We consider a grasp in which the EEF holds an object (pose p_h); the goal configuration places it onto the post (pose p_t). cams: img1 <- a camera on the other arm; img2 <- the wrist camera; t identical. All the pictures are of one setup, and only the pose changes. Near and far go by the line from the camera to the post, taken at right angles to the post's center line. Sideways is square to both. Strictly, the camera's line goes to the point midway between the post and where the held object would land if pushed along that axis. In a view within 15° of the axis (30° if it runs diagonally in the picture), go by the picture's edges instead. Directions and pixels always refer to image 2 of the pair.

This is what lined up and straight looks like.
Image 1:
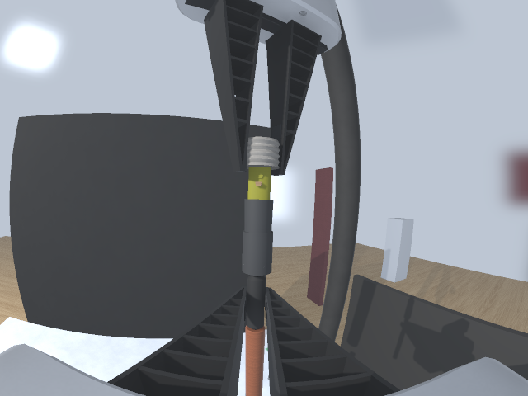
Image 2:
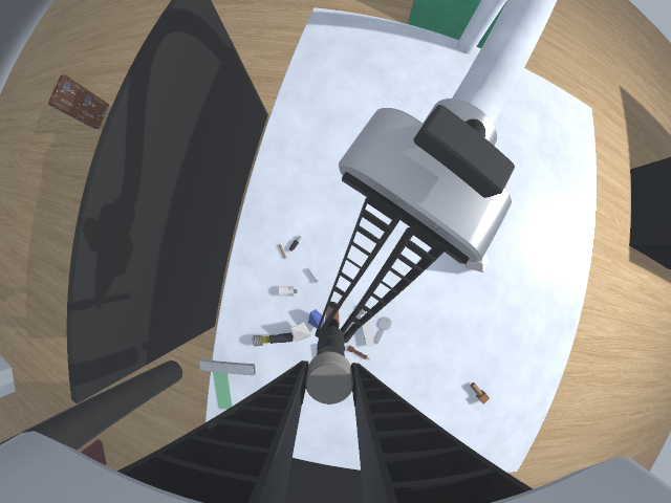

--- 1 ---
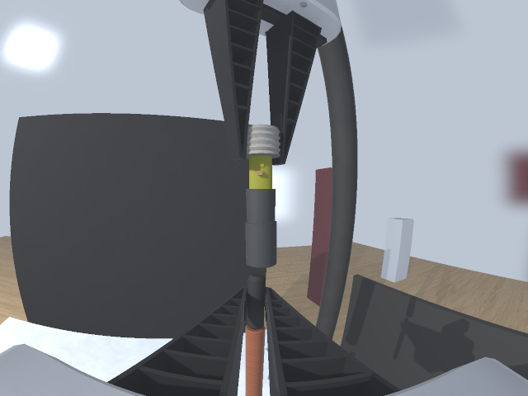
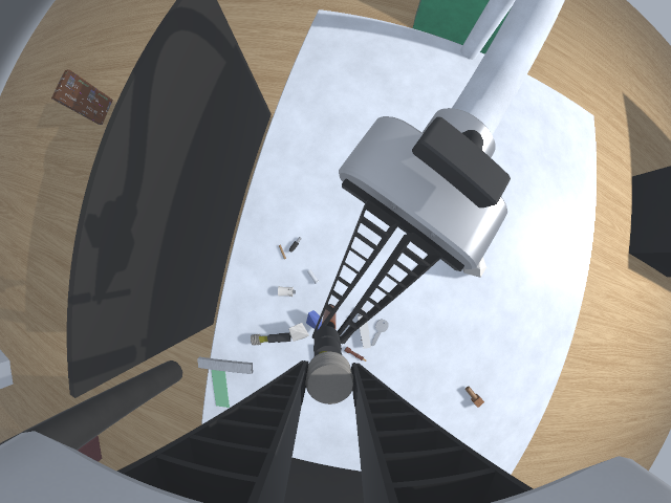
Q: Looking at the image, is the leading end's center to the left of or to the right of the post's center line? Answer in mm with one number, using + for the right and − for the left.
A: -0.8
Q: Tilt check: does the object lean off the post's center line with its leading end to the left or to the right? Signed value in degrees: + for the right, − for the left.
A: -2.7
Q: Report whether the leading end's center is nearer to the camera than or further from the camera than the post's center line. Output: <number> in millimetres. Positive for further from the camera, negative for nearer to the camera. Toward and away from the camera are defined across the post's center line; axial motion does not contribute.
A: -3.6
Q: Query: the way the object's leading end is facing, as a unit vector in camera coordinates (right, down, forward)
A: [-0.04, 0.00, 1.00]

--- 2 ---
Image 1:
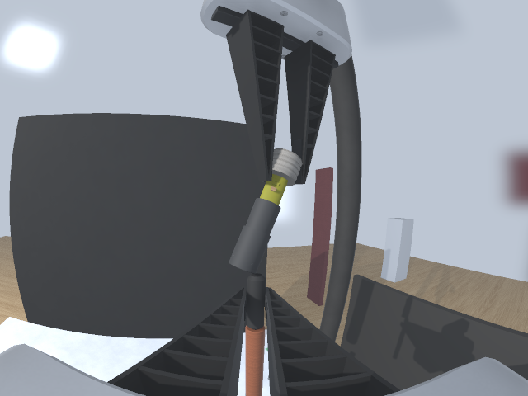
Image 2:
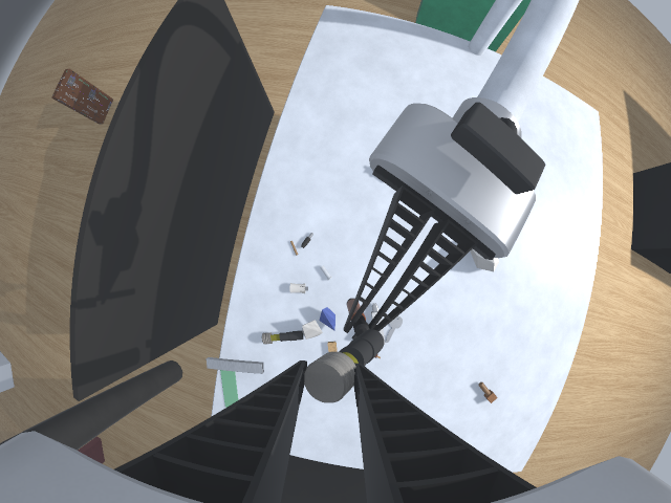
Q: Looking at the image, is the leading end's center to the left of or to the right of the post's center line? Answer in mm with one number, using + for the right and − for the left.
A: 3.9
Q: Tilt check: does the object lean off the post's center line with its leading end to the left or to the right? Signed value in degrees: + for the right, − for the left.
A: 21.9
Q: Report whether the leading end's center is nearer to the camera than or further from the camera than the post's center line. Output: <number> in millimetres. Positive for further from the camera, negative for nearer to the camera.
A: 7.9
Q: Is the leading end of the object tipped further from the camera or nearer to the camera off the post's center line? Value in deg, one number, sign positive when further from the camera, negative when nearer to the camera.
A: 10.2
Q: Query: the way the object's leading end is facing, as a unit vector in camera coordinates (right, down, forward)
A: [0.41, 0.02, 0.91]

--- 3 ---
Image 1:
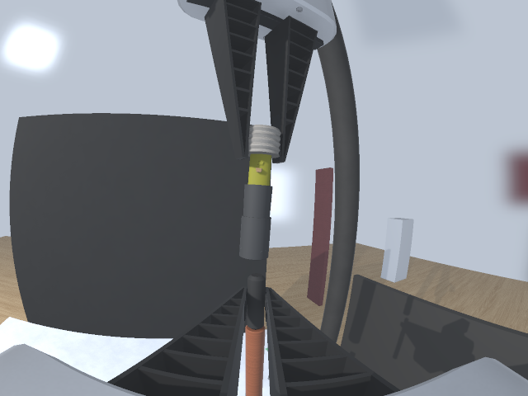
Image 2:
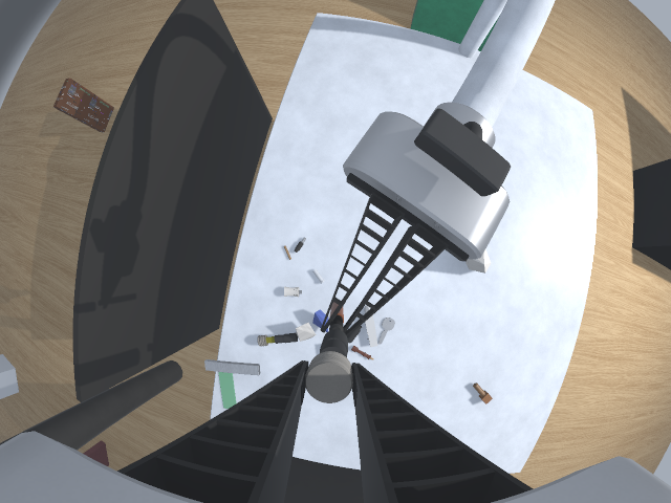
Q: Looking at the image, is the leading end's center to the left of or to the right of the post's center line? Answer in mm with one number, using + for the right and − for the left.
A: -0.3
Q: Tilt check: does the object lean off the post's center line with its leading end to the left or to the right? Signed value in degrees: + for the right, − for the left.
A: 1.7
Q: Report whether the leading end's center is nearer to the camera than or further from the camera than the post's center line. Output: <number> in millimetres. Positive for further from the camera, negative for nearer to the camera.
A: 4.5
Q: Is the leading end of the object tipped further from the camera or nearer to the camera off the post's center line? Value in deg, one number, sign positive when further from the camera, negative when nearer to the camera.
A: 1.6
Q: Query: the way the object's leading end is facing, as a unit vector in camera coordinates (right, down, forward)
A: [0.05, 0.04, 1.00]
